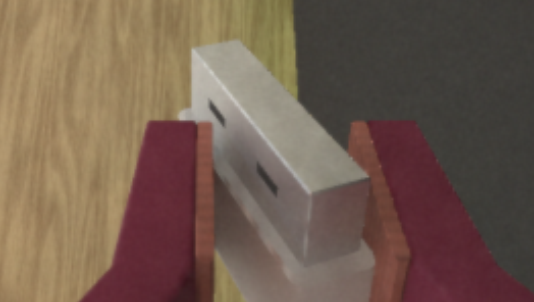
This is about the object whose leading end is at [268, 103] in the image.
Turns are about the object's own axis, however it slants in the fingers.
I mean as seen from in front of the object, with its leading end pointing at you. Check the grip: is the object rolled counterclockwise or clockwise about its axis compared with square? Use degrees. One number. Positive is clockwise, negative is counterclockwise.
-21.8
